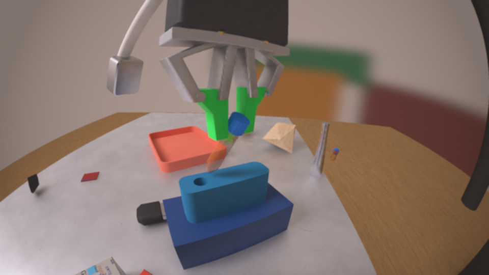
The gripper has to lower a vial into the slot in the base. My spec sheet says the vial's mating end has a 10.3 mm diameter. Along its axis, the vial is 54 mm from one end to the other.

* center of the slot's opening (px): (200, 181)
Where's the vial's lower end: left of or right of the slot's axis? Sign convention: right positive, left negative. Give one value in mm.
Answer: 6.6
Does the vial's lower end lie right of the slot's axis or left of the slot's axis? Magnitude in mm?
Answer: 6.6 mm right
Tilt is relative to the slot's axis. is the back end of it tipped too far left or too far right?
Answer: right
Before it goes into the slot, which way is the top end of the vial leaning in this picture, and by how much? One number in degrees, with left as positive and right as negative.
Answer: -23°
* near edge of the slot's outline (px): (201, 185)
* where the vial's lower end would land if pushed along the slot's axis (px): (208, 175)
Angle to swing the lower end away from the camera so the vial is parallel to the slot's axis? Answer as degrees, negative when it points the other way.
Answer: -19
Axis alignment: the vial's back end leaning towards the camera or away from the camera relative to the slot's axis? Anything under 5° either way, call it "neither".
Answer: towards
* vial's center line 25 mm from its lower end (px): (221, 150)
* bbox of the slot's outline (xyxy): [193, 177, 208, 185]
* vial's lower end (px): (208, 172)
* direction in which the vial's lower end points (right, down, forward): [-0.48, 0.73, 0.48]
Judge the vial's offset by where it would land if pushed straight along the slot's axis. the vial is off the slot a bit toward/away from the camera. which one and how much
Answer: away, 7.4 mm
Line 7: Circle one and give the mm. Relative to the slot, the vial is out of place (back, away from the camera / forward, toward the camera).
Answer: Back, away from the camera, 7.4 mm
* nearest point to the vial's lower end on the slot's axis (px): (200, 177)
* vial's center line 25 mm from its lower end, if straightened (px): (206, 142)
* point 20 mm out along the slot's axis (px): (198, 157)
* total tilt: 30°
